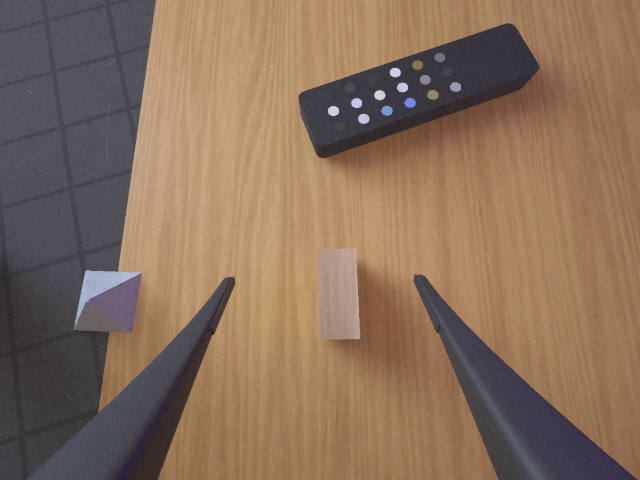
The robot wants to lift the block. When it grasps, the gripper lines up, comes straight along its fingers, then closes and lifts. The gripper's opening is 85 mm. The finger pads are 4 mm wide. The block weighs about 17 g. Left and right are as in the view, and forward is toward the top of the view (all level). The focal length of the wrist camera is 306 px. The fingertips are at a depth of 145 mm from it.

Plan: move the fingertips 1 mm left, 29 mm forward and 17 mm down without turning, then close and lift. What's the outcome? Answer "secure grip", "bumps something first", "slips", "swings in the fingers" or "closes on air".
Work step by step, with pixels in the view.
Open fingertips: (244, 228) and (399, 226)
Their height above the table: 29 mm
Way in: clear.
Between the pads: nothing. They close 7 mm to the side of it.
Answer: closes on air

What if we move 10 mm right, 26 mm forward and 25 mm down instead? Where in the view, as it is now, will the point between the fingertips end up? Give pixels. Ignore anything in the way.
(341, 237)

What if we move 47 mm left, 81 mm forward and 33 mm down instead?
(250, 155)

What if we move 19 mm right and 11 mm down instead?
(360, 280)

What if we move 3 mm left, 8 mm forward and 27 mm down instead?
(318, 269)

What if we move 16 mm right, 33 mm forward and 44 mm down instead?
(348, 232)

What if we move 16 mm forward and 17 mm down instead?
(324, 250)
